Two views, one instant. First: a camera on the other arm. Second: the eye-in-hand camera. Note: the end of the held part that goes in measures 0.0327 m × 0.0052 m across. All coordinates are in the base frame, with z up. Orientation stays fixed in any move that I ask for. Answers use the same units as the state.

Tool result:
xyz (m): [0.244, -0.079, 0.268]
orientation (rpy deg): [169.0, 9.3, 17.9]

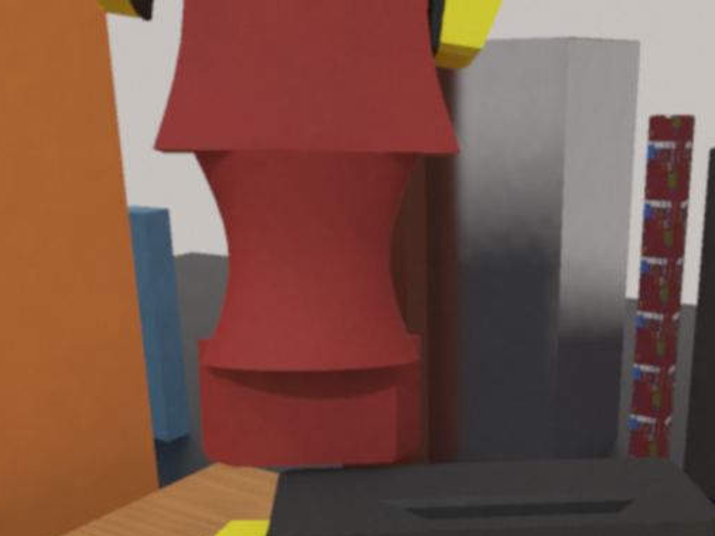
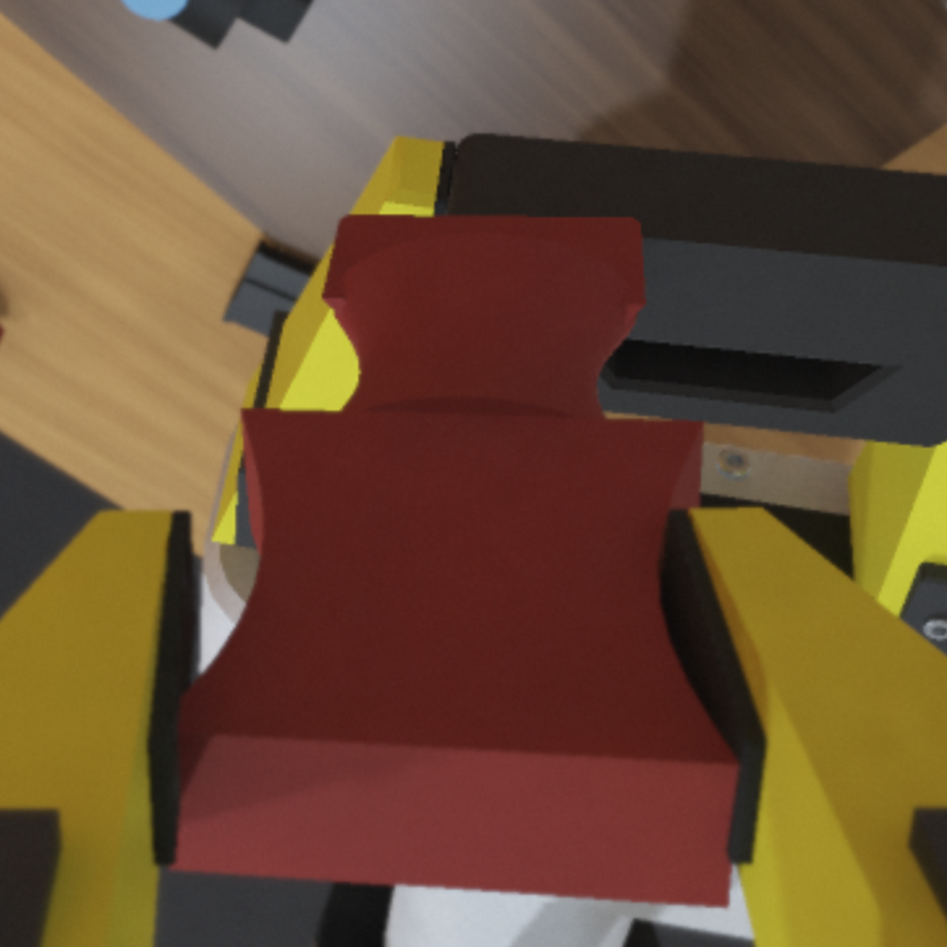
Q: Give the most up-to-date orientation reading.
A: [169.0, 9.3, 17.9]
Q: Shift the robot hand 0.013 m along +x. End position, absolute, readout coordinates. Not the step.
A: [0.257, -0.079, 0.268]
